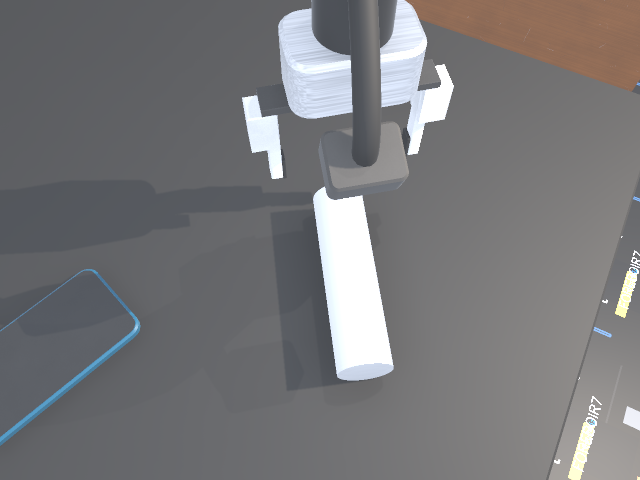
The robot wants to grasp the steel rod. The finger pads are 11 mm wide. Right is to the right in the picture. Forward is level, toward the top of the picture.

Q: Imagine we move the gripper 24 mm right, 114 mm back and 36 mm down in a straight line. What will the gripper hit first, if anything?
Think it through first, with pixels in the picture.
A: Path of the gripper's tip: (344, 161) to (380, 328)
Height above the table: 62 mm to 26 mm
Nothing is in the way.
Answer: Nothing
